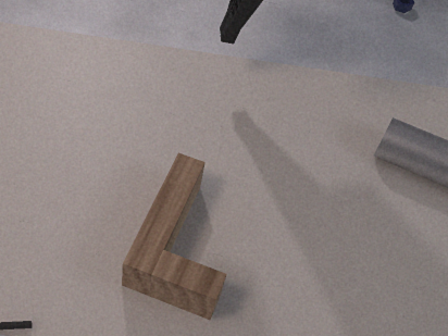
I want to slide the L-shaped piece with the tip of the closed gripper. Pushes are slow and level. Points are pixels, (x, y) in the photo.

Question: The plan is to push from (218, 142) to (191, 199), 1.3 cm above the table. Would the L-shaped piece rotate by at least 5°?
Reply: No
